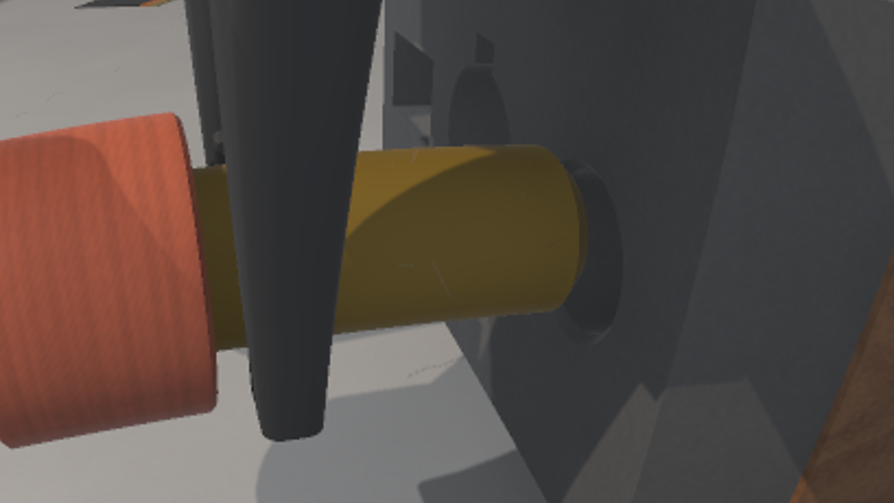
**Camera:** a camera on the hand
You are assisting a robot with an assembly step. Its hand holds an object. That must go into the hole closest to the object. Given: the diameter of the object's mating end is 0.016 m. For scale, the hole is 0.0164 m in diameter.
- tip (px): (557, 227)
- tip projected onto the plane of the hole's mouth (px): (581, 226)
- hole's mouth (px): (576, 252)
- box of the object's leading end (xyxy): [529, 165, 588, 288]
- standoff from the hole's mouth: 3 mm
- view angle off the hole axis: 64°
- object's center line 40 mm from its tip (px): (120, 273)
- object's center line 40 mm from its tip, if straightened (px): (121, 272)
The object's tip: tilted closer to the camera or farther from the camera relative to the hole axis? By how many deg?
farther, 2°
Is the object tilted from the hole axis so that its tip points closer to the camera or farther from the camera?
farther
